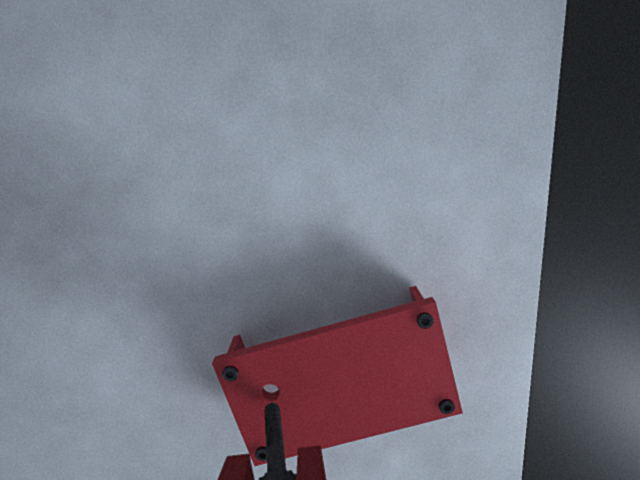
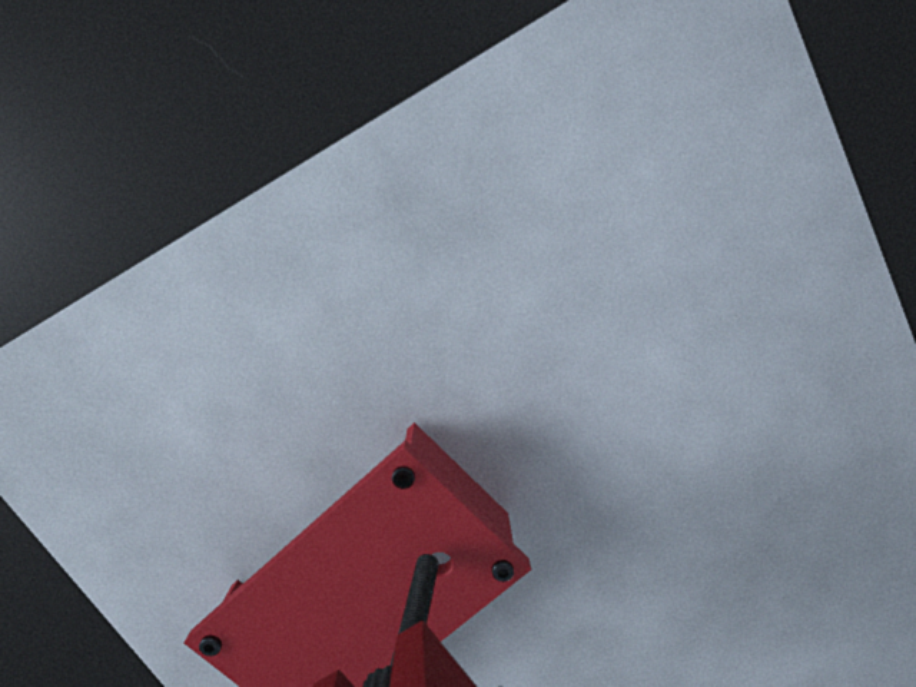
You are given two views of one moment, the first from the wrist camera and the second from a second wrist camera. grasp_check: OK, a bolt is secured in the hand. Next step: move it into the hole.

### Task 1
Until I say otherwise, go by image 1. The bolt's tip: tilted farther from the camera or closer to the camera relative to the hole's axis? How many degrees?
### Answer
farther, 3.3°
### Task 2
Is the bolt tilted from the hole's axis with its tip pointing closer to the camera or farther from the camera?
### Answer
farther
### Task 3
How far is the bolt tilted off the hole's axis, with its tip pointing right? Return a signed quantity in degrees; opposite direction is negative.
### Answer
-8.2
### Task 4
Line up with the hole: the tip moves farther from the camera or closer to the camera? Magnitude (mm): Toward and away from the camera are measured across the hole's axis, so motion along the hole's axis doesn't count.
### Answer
closer, 4.1 mm
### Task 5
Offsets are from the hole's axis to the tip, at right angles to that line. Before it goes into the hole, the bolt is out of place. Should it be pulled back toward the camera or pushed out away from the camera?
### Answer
Pulled back
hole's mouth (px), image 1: [270, 392]
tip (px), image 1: [272, 409]
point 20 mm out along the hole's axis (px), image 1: [263, 429]
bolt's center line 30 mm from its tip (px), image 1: [276, 470]
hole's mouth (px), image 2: [439, 564]
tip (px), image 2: [427, 562]
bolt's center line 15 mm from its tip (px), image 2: [417, 606]
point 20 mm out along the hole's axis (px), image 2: [437, 617]
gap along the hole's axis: 3.8 mm
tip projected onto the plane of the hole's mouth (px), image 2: [428, 553]
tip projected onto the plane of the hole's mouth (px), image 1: [273, 402]
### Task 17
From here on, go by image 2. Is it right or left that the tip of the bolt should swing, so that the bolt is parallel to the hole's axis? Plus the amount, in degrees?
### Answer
left, 6.6°
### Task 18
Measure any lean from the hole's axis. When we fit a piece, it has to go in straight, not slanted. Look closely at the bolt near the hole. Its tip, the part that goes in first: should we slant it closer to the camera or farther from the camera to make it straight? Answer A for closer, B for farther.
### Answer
B
